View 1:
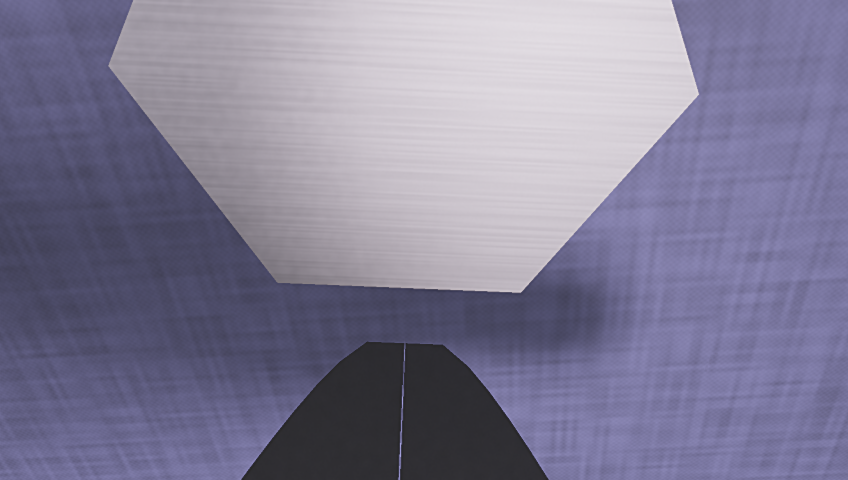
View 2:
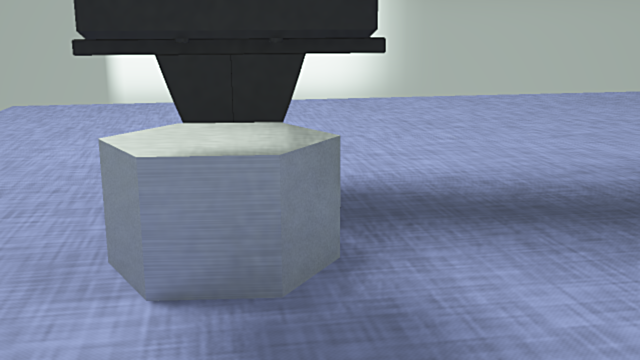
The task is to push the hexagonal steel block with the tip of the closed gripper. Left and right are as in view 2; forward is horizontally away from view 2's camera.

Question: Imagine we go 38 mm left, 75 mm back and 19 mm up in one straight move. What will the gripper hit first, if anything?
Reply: The hexagonal steel block
